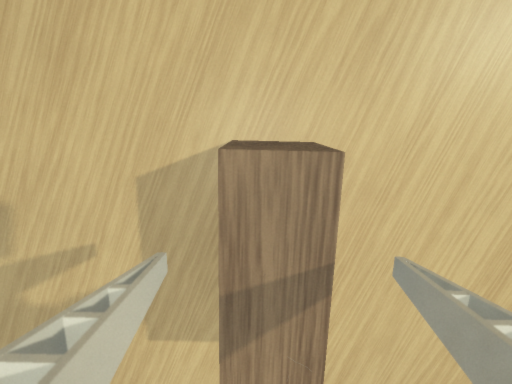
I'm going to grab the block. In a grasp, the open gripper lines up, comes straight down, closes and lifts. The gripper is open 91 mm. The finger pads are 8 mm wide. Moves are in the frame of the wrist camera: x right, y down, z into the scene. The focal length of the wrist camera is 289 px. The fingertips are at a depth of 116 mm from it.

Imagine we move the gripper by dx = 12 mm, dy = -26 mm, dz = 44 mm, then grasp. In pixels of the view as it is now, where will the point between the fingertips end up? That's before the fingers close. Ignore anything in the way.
(295, 197)

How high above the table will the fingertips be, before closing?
27 mm

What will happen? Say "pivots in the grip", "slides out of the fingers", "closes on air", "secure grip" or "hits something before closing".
secure grip

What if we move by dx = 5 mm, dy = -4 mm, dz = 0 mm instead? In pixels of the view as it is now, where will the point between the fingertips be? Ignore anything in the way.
(291, 253)

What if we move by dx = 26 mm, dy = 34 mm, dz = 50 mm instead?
(318, 302)

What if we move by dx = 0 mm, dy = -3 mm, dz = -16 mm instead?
(284, 265)

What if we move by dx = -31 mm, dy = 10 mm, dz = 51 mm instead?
(219, 259)

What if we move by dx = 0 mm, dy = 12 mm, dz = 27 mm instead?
(275, 274)

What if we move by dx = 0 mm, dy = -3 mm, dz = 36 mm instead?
(274, 241)

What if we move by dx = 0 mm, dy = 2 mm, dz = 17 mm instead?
(277, 258)
